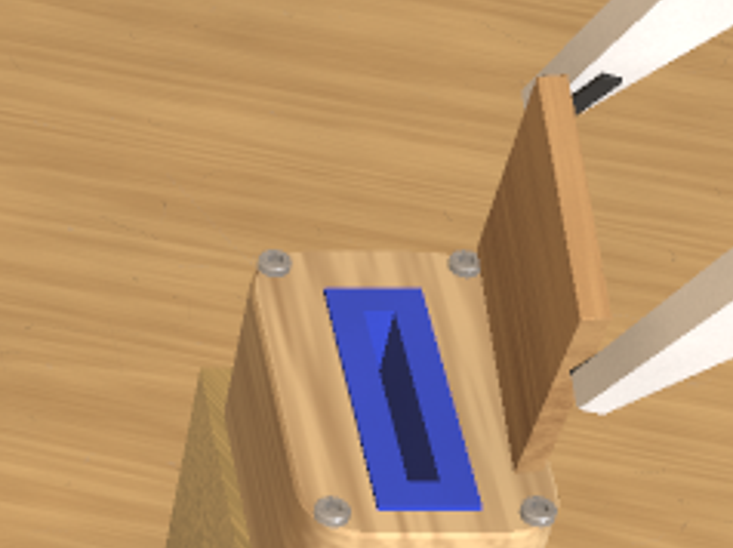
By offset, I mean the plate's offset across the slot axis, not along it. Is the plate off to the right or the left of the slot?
It's off to the right.
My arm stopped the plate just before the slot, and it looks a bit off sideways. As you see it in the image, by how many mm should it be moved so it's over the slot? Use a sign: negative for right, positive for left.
+17.5 mm
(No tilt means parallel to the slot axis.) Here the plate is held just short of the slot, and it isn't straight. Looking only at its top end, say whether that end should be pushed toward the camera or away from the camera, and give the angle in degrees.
Away from the camera, 22°
